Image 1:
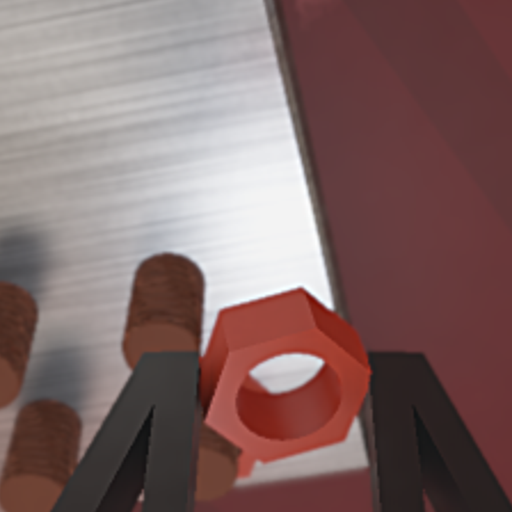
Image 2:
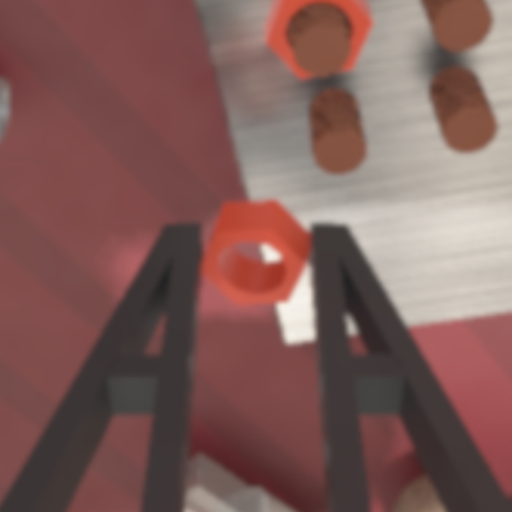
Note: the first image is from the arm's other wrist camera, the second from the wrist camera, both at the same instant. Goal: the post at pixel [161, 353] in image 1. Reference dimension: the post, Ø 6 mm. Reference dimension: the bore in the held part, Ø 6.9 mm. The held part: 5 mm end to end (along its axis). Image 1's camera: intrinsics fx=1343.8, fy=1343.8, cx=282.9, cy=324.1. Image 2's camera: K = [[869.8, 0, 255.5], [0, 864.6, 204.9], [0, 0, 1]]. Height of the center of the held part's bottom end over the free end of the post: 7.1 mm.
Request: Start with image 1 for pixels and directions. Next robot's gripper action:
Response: Swing the held part's back end 10° to the left, pivoting on its leading end. Move the held part 7.9 mm to the left and 6.3 mm away from the viewer. Then push it straight on.

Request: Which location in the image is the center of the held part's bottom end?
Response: (276, 351)

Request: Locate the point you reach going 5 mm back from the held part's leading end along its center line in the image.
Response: (289, 397)

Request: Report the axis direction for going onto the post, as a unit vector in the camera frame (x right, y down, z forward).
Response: [0.00, -0.59, 0.81]

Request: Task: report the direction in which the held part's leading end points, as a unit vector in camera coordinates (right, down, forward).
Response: [-0.17, -0.57, 0.81]

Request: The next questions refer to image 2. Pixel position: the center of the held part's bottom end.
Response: (260, 236)

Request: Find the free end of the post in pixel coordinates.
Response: (339, 153)

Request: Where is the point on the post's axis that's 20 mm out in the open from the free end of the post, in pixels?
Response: (357, 277)

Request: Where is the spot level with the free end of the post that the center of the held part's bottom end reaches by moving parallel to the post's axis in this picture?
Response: (260, 196)

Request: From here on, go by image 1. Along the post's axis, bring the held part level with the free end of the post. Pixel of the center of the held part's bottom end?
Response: (276, 290)
